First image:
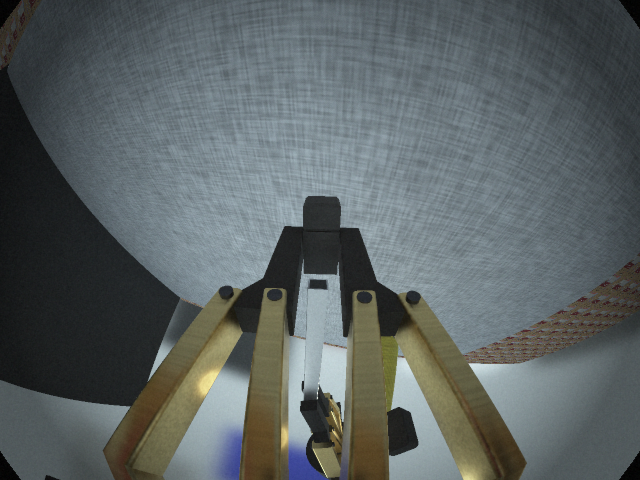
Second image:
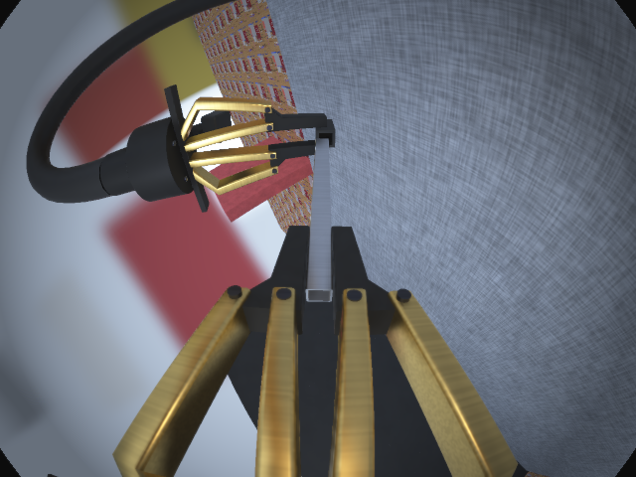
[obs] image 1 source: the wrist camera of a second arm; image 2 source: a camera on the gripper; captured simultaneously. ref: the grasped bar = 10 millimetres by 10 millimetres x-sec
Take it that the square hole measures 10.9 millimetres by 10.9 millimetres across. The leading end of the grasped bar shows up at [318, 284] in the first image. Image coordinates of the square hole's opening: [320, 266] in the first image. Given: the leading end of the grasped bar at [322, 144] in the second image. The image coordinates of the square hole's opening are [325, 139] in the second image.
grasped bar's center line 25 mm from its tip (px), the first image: [315, 322]
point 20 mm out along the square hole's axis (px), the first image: [319, 299]
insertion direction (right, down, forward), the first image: [0.02, -0.92, -0.40]
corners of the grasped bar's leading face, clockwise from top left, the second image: [315, 138], [328, 138], [328, 149], [315, 149]
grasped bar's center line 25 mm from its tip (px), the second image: [321, 158]
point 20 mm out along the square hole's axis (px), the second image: [327, 149]
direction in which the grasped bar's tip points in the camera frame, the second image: [0.02, -0.74, 0.67]
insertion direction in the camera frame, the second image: [-0.03, -0.71, 0.70]
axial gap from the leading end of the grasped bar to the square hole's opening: 8.1 mm
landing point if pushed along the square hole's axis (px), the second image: [321, 140]
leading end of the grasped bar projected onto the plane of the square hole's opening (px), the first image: [318, 269]

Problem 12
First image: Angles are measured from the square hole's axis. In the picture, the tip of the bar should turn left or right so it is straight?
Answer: left

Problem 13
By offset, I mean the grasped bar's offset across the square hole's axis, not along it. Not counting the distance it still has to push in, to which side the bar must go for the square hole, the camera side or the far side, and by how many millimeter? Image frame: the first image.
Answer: To the far side, 3.4 mm.

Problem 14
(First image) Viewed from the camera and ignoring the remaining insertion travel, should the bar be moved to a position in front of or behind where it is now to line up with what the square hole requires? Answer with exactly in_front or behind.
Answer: behind

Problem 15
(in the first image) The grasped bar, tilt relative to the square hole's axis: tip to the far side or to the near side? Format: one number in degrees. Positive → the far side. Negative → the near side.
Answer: 3
